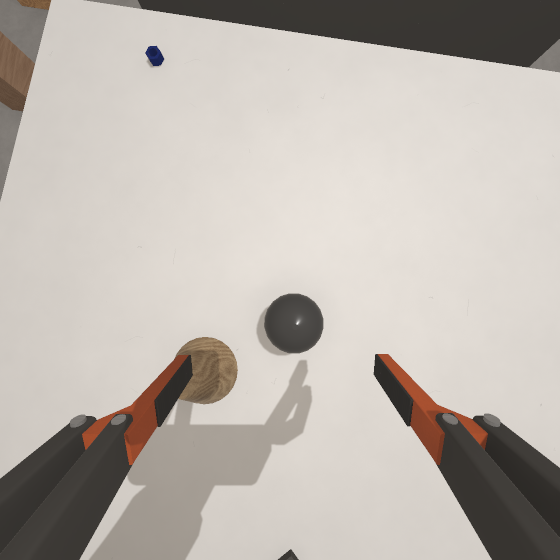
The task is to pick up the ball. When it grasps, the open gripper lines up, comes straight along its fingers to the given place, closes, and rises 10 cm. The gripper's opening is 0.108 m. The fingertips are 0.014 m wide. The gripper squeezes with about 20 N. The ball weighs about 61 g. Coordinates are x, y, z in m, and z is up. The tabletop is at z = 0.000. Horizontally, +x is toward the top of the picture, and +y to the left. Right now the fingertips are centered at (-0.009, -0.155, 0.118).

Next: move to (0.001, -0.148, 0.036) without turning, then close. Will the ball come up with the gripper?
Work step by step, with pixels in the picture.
Open fingertips: (218, 327) and (332, 327)
Their height above the table: 0.036 m
Way in: clear.
The fingers overlap it by 0.021 m from their tips.
Width at the pads: 0.055 m
Once gripped, the pads press on it about 10° from head-on.
Weight: about 61 g
Center of mass: (293, 322)
The pads can hold that.
Answer: Yes
